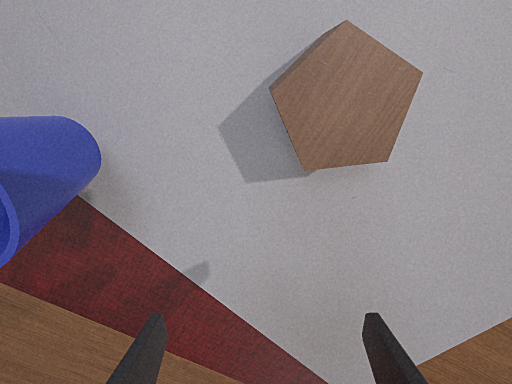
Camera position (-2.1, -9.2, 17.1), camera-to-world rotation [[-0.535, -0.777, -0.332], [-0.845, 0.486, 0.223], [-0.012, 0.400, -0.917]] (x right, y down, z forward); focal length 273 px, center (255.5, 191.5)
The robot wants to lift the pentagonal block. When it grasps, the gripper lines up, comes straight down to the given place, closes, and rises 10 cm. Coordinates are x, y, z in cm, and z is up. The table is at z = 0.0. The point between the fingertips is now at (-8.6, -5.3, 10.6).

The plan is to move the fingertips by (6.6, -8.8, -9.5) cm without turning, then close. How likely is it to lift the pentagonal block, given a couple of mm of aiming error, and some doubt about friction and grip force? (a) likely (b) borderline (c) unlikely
c
